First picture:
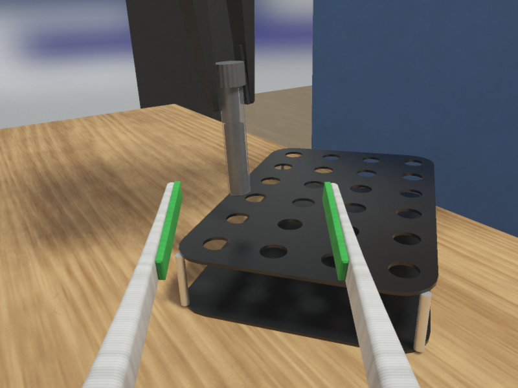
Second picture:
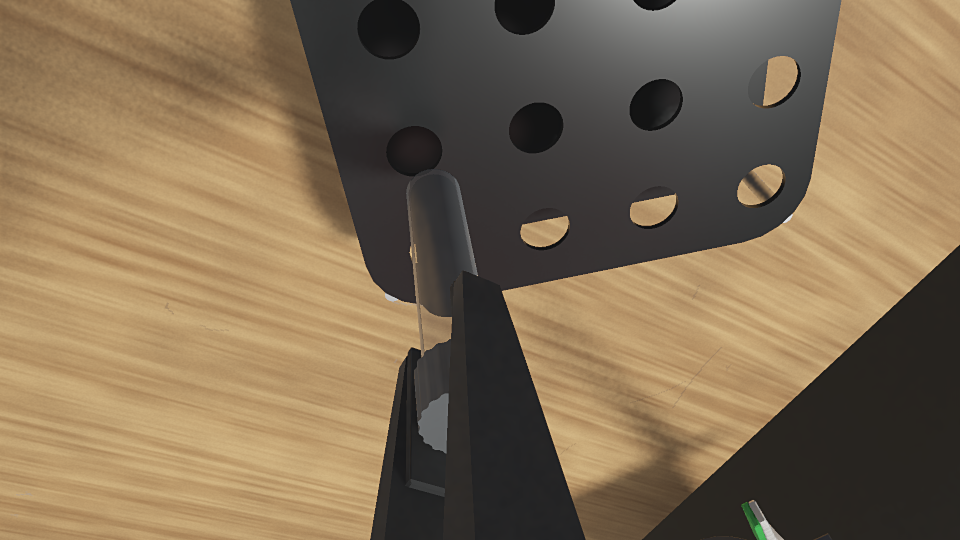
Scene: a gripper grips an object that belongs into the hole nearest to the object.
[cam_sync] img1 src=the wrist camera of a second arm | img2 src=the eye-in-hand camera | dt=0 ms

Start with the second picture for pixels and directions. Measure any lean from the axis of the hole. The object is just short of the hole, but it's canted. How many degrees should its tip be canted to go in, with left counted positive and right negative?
+1.6°
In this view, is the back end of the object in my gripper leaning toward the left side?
Yes
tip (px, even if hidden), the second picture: [432, 190]
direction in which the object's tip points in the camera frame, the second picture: [-0.13, -0.60, 0.79]
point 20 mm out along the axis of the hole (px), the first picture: [236, 188]
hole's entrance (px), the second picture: [414, 151]
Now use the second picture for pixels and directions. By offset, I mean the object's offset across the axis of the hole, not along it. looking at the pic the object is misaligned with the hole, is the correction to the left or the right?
to the left
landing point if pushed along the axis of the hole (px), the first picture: [241, 219]
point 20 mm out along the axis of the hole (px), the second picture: [421, 188]
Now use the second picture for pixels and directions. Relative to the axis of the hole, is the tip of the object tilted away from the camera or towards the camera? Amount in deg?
0.4 degrees towards
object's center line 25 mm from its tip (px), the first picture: [236, 153]
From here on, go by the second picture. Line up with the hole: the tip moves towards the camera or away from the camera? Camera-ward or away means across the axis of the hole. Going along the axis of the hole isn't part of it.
towards
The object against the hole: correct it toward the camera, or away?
toward the camera
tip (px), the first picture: [239, 192]
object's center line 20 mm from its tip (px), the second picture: [439, 235]
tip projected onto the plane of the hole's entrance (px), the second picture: [425, 156]
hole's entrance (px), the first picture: [238, 218]
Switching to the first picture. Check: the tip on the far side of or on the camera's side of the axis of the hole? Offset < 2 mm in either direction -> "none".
camera's side
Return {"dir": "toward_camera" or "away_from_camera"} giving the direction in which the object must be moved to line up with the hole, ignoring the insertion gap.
{"dir": "away_from_camera"}
